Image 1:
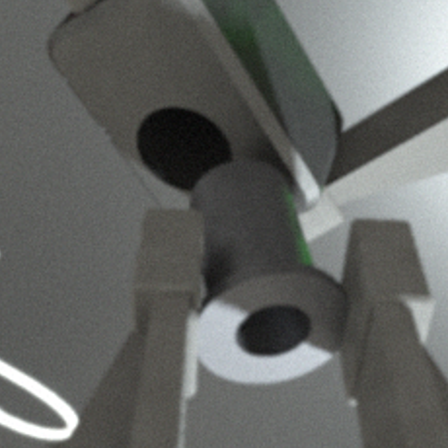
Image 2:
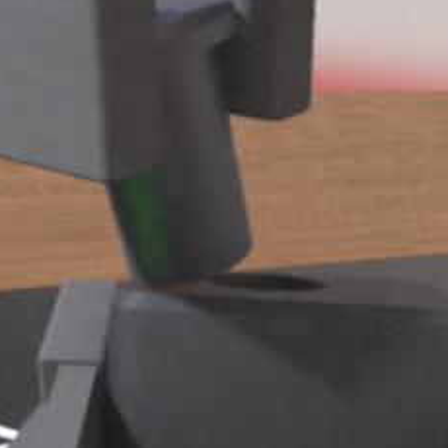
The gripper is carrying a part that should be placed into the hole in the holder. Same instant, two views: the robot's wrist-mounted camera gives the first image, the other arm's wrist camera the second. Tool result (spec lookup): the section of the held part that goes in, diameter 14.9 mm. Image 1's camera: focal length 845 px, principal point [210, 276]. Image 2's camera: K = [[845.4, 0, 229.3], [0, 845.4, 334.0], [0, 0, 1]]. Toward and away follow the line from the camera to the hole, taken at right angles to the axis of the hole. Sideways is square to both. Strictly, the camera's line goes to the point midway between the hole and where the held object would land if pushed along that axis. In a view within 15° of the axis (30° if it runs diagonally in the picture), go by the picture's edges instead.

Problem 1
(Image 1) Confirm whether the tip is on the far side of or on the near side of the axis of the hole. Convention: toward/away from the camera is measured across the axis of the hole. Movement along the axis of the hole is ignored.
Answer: Far side
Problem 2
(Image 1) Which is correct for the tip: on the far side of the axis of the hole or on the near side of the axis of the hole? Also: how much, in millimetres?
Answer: 0.7 mm to the far side
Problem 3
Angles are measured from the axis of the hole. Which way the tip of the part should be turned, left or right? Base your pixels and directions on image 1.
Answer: It should be turned to the right.
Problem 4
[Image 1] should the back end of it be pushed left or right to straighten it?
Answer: left
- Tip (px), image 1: [239, 201]
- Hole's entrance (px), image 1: [183, 150]
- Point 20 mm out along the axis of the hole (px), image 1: [136, 235]
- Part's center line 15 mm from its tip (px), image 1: [257, 271]
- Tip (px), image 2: [190, 252]
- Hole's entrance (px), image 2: [265, 281]
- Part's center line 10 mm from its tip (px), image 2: [171, 172]
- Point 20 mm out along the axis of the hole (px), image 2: [275, 115]
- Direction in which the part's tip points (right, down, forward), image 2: [0.19, 0.83, 0.52]
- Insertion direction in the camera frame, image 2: [-0.06, 0.98, 0.20]
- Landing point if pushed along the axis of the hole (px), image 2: [188, 284]
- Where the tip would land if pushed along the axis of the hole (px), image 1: [246, 186]
